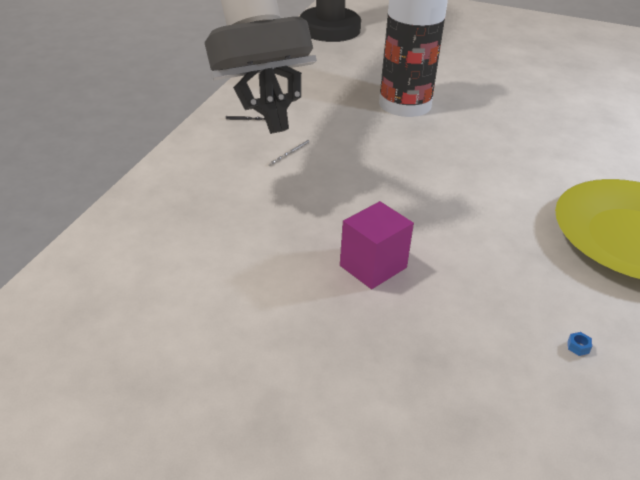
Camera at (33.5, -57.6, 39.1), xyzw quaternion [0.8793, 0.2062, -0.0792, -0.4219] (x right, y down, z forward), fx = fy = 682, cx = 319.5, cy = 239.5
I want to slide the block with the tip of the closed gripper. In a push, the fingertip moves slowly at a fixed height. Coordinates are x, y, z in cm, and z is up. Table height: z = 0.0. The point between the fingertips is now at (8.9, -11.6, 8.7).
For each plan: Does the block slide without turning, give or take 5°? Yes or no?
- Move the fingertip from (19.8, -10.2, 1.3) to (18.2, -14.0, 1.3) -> No
